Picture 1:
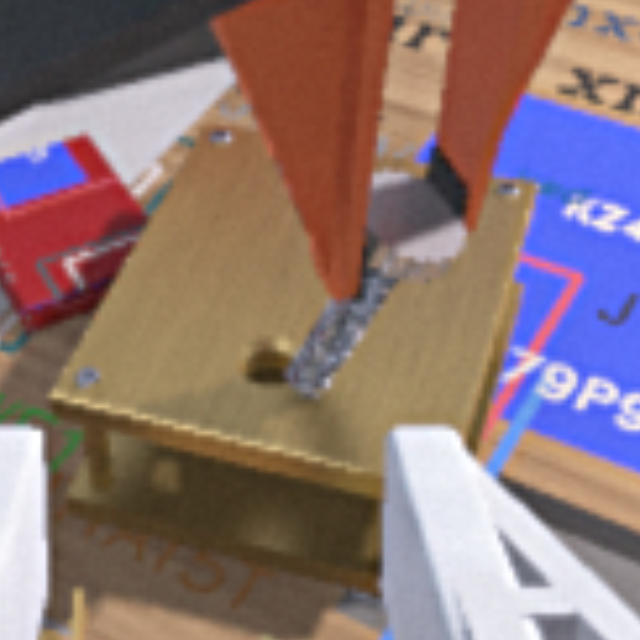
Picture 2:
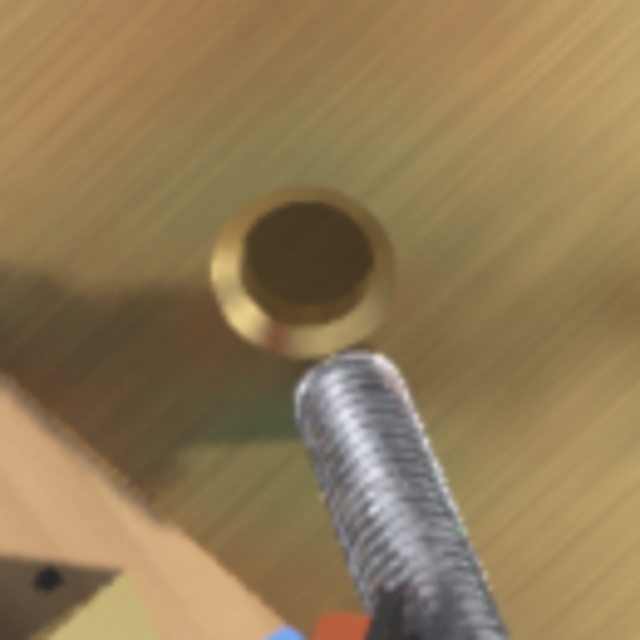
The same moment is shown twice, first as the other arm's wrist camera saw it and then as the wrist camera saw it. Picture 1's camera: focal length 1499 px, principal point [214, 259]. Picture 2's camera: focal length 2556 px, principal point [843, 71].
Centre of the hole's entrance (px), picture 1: [269, 361]
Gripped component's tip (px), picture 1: [306, 380]
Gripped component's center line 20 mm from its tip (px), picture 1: [347, 315]
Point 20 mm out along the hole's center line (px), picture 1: [268, 283]
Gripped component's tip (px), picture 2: [347, 395]
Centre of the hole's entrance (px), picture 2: [304, 272]
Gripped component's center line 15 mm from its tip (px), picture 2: [398, 528]
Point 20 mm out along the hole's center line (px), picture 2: [284, 375]
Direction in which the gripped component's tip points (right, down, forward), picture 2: [-0.38, -0.48, 0.79]
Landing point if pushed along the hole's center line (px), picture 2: [348, 387]
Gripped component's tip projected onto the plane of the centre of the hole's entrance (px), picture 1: [306, 385]
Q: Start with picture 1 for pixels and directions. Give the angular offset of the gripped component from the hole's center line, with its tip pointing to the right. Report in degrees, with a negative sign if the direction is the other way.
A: -21
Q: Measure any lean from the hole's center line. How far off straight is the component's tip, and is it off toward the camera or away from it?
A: 6°, away from the camera
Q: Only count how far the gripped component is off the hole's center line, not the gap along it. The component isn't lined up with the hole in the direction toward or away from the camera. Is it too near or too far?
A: Too near
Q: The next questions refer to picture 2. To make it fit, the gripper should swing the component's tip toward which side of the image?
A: Right
